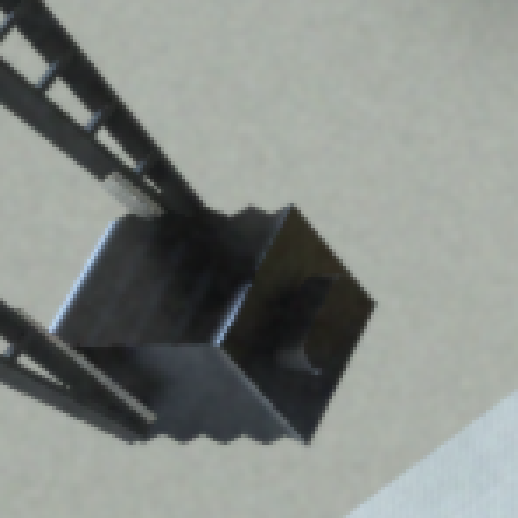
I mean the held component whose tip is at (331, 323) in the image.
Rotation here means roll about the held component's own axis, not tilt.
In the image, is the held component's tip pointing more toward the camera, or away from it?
toward

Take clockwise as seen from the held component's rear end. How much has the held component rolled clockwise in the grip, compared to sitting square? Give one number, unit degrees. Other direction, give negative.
5

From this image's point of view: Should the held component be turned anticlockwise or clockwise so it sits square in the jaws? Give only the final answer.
clockwise

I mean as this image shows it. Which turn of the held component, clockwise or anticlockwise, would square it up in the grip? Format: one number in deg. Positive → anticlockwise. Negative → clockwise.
-5
